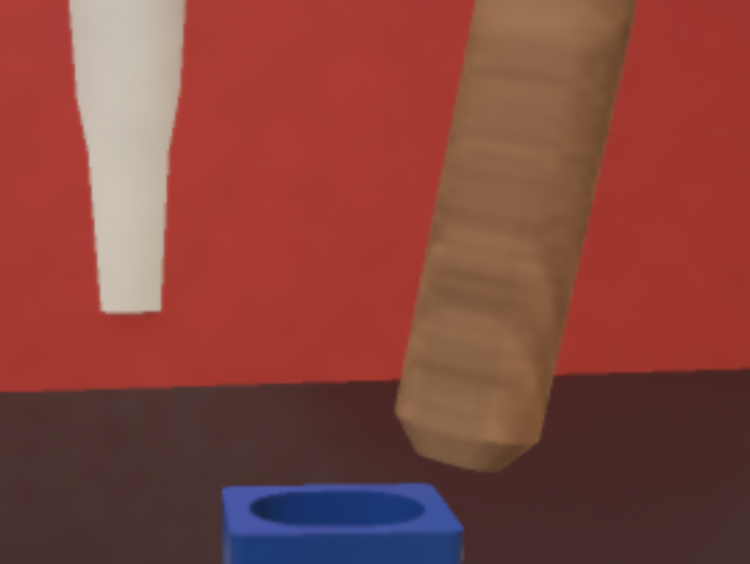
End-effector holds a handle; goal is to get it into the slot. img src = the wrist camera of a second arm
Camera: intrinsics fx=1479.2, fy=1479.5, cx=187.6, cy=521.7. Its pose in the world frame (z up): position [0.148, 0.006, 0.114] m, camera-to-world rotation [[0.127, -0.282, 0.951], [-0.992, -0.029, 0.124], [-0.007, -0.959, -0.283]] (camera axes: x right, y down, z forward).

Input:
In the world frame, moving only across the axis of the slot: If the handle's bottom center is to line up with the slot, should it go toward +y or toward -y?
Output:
+y
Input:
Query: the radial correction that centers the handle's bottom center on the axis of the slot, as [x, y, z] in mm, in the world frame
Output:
[-11.7, 13.2, 0.0]
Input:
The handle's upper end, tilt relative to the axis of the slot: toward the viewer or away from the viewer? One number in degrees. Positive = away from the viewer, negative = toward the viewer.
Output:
2
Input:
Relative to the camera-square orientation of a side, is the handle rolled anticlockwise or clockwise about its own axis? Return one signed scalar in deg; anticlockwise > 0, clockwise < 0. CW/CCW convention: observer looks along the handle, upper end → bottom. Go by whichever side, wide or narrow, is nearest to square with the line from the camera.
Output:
-21
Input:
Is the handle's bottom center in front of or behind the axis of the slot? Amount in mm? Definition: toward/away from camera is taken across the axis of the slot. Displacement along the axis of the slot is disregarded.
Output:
11.9 mm behind
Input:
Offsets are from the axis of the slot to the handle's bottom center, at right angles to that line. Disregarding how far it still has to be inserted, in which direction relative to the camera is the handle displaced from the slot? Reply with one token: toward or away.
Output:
away
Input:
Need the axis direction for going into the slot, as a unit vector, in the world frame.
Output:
[0.00, 0.00, -1.00]
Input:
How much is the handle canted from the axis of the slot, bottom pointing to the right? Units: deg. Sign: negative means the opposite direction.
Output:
-9
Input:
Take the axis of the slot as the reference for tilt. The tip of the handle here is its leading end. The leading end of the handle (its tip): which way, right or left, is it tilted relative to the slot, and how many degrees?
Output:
Left, 9°
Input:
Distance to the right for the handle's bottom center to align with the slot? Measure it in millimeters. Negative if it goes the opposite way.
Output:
-13.0
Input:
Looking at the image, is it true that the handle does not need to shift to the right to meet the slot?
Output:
Yes
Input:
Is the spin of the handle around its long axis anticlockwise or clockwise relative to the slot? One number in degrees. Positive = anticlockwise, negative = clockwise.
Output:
-35
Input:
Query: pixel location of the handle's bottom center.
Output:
[458, 459]
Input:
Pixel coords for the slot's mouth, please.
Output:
[336, 507]
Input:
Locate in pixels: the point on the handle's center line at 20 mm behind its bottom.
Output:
[495, 283]
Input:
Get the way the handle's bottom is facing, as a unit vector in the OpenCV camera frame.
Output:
[-0.15, 0.95, 0.27]
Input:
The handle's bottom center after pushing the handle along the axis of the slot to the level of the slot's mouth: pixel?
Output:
[457, 482]
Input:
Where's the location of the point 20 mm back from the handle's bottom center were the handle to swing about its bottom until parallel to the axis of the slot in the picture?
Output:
[466, 281]
